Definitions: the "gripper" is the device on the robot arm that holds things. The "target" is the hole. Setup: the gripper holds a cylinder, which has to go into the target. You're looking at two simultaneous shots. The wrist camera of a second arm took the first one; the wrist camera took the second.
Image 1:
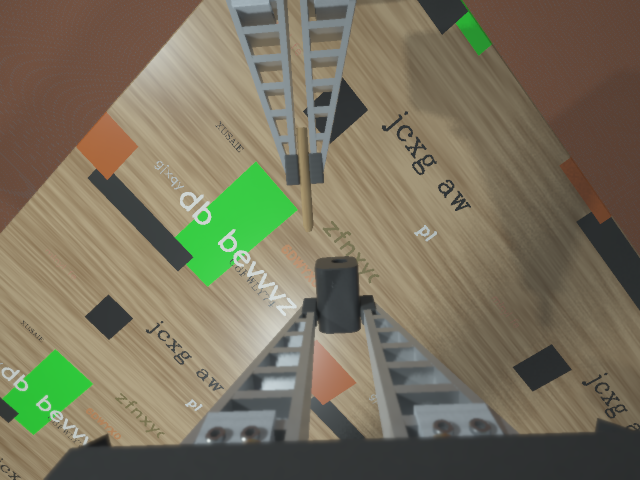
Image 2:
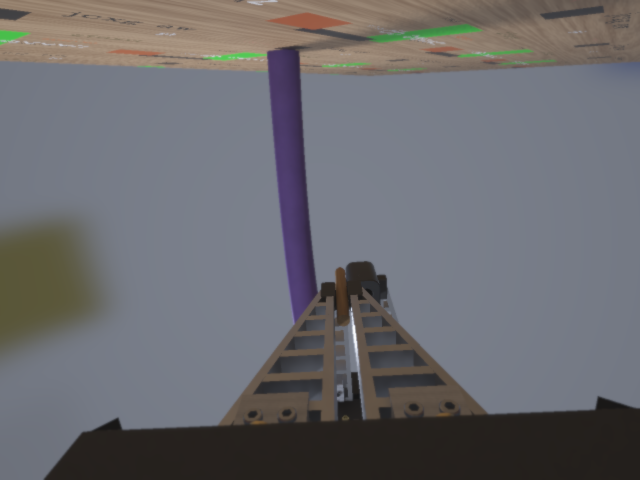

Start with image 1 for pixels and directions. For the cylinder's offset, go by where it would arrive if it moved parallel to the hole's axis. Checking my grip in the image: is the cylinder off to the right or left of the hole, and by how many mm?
Left, 14 mm
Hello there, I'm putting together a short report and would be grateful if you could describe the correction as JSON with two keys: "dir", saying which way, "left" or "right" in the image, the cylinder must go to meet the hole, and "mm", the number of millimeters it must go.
{"dir": "right", "mm": 14}
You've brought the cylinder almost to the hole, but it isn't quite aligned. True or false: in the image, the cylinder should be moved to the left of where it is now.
False
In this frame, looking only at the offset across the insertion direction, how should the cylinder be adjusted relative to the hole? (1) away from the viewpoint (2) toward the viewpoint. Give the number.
2
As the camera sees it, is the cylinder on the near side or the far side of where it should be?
the far side
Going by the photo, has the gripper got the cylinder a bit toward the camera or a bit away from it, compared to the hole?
A bit away from the camera, 23 mm.
